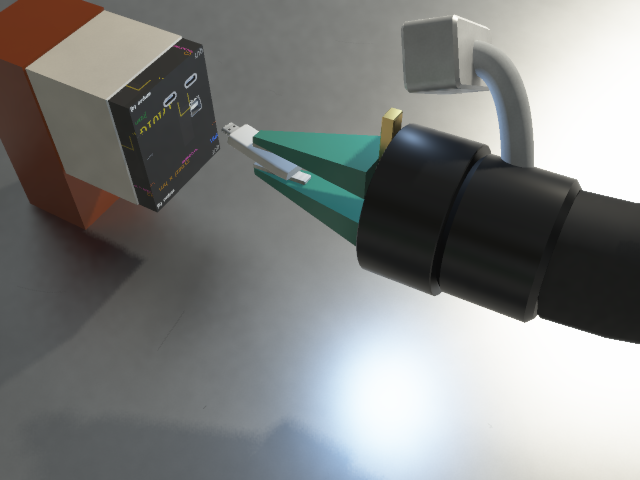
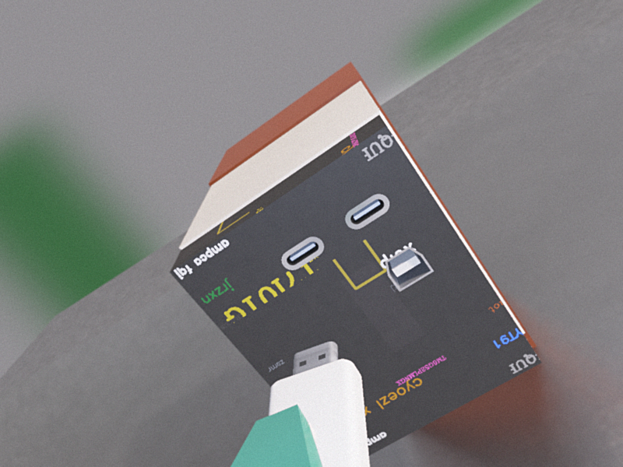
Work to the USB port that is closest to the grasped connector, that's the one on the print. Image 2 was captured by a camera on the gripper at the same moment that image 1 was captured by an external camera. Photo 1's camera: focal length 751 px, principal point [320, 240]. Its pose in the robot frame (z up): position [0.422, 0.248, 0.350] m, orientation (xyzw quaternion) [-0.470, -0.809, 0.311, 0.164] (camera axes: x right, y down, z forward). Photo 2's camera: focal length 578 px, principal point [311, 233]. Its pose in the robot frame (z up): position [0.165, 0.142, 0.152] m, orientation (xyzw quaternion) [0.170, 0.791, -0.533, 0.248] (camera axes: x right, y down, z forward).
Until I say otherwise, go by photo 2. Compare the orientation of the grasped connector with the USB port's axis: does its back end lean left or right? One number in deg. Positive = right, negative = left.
-0.4
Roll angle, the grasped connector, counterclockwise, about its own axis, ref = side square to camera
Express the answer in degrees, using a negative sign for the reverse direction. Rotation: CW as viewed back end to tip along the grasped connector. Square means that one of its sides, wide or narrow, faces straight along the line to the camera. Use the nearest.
25.7
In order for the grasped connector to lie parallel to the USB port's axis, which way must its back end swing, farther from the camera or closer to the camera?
closer
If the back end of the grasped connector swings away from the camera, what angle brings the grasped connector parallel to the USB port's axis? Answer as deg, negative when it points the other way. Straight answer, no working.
-11.1
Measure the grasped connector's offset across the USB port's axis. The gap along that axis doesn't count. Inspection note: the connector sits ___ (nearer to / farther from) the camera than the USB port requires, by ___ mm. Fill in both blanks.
Farther from, 3 mm
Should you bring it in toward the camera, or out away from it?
In toward the camera
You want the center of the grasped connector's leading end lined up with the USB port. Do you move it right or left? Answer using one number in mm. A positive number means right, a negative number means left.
-3
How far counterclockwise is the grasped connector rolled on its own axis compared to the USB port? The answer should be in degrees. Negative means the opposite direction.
-8.9
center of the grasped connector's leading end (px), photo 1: [226, 126]
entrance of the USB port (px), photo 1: [170, 99]
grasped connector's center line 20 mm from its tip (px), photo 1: [257, 146]
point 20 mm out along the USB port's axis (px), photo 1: [201, 111]
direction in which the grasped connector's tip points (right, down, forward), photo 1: [-0.79, -0.53, 0.29]
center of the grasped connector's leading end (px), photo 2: [315, 351]
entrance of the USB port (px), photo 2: [302, 253]
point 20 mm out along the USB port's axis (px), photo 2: [301, 294]
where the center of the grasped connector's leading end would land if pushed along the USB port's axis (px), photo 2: [313, 267]
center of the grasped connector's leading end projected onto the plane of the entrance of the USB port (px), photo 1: [171, 105]
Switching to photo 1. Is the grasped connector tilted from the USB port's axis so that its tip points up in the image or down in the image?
up
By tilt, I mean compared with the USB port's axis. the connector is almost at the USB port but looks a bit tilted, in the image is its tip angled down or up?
its tip is angled up.
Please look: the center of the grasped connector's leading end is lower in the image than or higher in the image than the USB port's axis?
lower
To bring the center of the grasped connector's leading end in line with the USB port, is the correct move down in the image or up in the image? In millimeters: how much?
3 mm up
